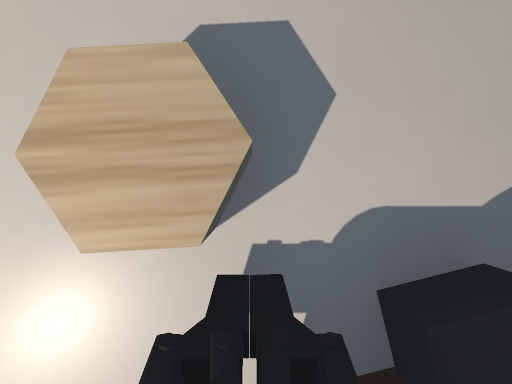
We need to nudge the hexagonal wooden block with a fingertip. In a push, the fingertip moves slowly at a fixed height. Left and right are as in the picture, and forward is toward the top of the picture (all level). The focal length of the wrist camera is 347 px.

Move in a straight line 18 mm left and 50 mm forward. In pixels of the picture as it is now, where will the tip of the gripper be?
(197, 146)

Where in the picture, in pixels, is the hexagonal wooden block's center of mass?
(156, 155)

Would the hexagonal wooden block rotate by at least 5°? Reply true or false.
true
